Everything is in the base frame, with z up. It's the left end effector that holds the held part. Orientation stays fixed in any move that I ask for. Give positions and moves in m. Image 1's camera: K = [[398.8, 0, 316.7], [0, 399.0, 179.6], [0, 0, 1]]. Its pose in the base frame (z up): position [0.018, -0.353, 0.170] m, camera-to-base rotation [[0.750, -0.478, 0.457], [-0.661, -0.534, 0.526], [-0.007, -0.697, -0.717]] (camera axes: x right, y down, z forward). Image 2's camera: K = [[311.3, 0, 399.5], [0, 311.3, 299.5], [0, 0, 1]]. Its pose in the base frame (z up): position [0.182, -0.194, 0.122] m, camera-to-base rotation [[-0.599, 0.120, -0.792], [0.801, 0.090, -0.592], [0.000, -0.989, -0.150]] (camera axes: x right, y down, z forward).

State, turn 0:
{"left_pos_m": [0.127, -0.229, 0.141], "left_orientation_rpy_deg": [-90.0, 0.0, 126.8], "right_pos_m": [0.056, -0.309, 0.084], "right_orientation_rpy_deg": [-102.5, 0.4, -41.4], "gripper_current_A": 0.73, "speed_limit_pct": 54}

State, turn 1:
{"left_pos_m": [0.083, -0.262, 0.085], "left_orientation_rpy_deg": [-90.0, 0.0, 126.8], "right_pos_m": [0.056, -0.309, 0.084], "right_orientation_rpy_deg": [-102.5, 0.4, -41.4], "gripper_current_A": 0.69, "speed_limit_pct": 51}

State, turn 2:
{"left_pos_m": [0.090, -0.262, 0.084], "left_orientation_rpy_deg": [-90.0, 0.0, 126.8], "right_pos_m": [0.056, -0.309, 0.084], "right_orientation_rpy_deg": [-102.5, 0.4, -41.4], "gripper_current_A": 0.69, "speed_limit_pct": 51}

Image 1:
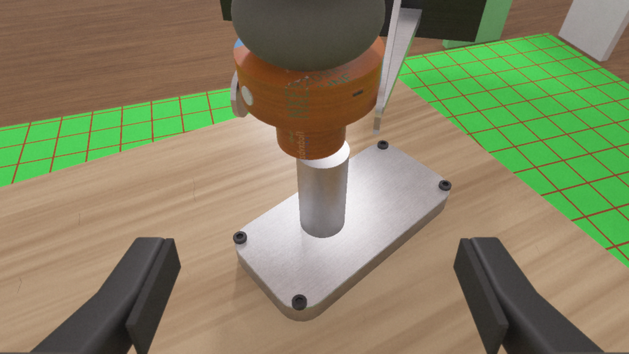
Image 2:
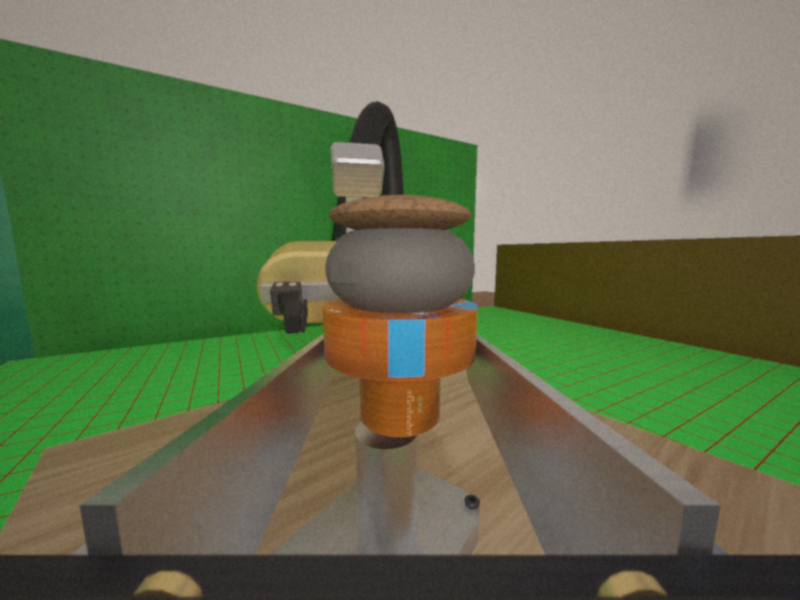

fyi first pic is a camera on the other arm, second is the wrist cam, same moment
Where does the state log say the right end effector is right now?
[0.056, -0.309, 0.084]
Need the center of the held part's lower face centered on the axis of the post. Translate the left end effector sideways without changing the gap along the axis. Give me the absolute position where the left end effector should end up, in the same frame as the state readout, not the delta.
[0.093, -0.266, 0.084]
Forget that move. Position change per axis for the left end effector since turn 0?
[-0.037, -0.033, -0.057]
